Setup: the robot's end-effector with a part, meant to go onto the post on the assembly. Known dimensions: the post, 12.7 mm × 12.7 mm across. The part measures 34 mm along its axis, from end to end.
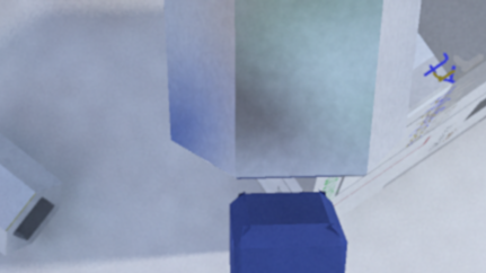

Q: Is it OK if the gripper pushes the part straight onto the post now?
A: Yes. It's lined up and straight, so slide it straight on.
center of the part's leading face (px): (288, 140)
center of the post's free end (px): (286, 207)
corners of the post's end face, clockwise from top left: (238, 190), (324, 188), (338, 226), (243, 228)
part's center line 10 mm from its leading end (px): (292, 45)
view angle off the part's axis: 70.8°
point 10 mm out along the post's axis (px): (289, 122)
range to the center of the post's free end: 9.0 cm
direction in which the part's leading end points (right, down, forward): [0.00, 0.84, 0.54]
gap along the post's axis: 8 mm
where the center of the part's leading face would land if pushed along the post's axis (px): (286, 207)
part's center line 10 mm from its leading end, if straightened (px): (292, 45)
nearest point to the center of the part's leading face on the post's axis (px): (288, 140)
